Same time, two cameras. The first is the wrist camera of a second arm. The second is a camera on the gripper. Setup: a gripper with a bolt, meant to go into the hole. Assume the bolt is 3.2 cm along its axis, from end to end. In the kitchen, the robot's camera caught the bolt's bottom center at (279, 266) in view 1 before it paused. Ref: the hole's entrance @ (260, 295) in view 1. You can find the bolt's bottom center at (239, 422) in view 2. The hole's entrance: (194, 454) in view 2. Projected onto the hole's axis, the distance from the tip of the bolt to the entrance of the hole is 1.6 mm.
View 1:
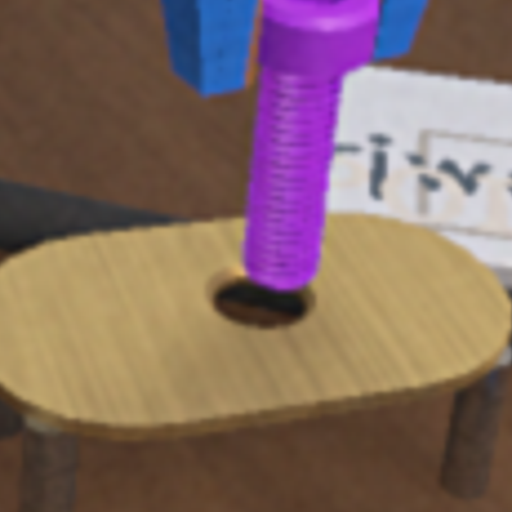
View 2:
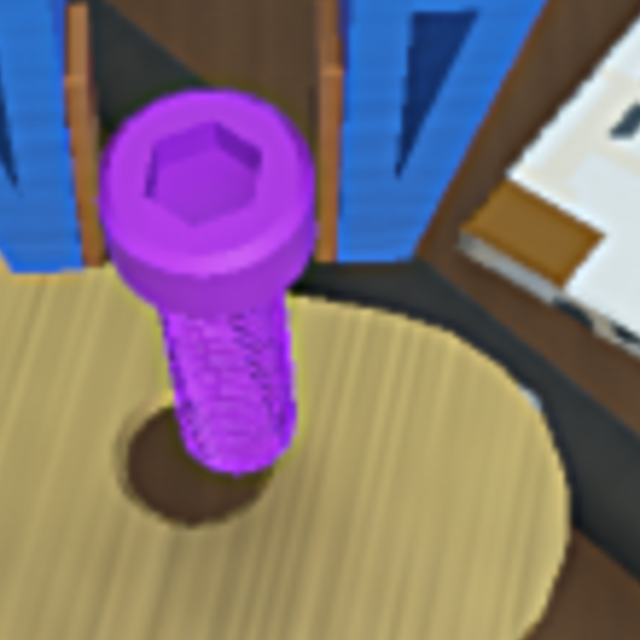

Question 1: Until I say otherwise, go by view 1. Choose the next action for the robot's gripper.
Swing the bolt's upper end 4 deg further from the camera, pivoting on its bottom. Move the bolt 1.6 mm to the left and 3.1 mm nearer to the camera. Then guide it straight in.

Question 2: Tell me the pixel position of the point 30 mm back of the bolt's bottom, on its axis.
(311, 6)

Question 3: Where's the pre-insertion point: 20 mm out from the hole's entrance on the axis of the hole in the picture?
(281, 119)

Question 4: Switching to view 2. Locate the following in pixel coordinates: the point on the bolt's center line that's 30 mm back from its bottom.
(205, 189)

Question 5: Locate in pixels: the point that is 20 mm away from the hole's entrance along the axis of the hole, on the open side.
(181, 297)

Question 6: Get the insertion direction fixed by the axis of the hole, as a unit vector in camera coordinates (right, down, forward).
[0.04, 0.54, 0.84]

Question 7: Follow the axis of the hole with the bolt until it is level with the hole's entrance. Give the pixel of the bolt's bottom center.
(239, 434)

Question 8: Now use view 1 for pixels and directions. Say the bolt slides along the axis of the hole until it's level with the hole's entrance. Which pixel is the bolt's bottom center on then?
(277, 279)
